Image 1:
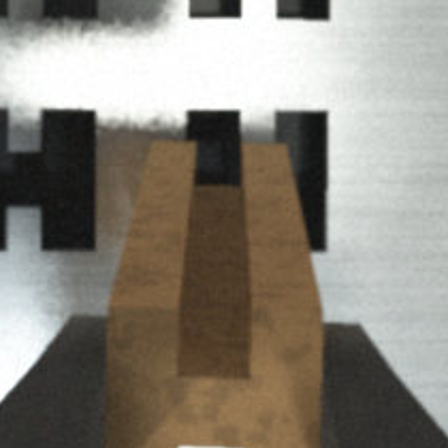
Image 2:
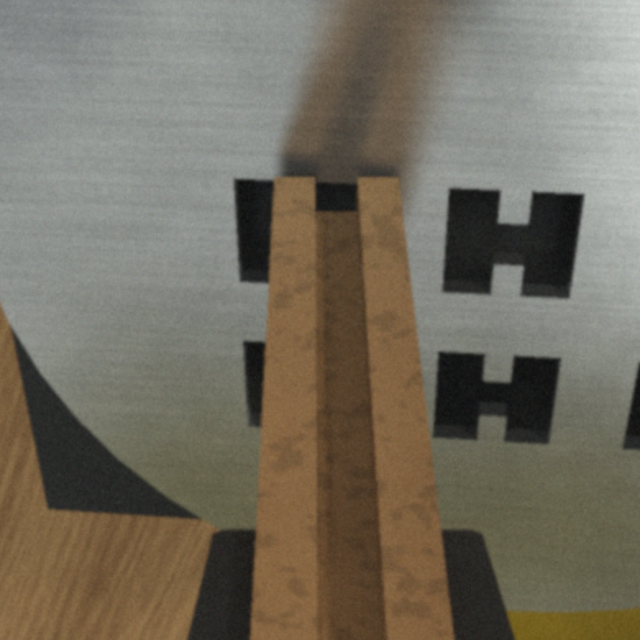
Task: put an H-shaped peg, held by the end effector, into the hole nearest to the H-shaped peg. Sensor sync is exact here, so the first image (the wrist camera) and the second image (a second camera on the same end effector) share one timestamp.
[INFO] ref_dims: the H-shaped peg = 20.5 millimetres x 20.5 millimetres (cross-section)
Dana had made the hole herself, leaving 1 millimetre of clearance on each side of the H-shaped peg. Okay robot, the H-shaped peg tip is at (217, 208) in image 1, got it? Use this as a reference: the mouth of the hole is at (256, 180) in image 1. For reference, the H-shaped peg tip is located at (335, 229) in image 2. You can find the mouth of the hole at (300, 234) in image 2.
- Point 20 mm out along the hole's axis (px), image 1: (273, 195)
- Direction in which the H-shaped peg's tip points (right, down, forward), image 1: [0.05, -0.12, 0.99]
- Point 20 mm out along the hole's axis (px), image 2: (287, 307)
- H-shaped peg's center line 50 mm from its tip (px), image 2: (341, 421)
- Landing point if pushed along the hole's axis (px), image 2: (337, 218)
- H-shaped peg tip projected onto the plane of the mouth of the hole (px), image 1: (215, 205)
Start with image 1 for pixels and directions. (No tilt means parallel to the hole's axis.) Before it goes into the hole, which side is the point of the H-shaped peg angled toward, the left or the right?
It's angled toward the right.
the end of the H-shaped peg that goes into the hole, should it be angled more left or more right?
left
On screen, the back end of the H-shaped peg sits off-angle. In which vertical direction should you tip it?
Up
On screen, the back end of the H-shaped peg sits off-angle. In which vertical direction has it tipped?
Down
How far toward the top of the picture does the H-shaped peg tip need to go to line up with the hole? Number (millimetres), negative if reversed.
4
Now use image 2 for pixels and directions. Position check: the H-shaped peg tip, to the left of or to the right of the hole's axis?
Right
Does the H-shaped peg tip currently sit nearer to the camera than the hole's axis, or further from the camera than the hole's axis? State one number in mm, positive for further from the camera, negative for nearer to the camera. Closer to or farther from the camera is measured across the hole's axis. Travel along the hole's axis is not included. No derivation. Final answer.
-5
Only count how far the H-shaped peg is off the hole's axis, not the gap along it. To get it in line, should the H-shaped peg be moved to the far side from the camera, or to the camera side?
To the far side from the camera, 5 mm.
